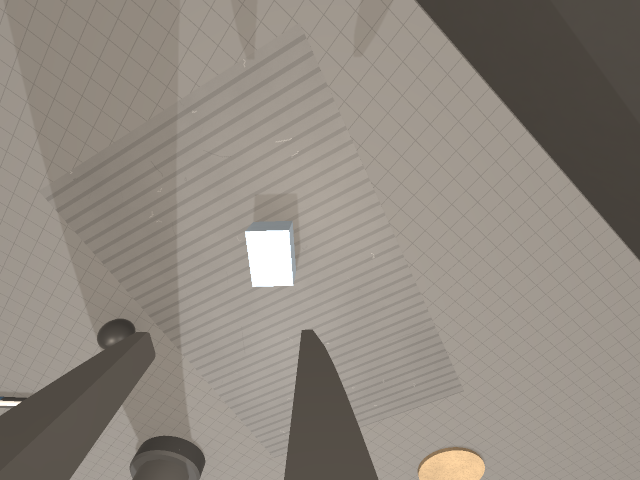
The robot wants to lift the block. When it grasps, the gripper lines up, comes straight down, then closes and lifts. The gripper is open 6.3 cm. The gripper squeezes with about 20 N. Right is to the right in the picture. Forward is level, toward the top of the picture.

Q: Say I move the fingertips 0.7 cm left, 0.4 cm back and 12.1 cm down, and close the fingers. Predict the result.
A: It's held firmly, and lifts cleanly.

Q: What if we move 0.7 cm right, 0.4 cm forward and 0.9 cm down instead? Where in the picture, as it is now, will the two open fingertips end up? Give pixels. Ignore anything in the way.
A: [177, 322] and [318, 320]

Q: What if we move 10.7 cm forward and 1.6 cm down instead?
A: [112, 55] and [298, 50]

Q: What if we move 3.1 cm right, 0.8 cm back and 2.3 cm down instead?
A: [244, 325] and [367, 323]

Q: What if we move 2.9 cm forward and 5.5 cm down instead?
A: [199, 236] and [307, 234]

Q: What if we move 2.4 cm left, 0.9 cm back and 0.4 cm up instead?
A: [94, 367] and [244, 365]

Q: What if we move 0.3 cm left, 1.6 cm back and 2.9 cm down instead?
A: [185, 328] and [300, 327]

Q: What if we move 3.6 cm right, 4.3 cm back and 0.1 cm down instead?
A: [248, 415] and [379, 413]

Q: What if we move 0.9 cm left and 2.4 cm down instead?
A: [163, 310] and [287, 308]
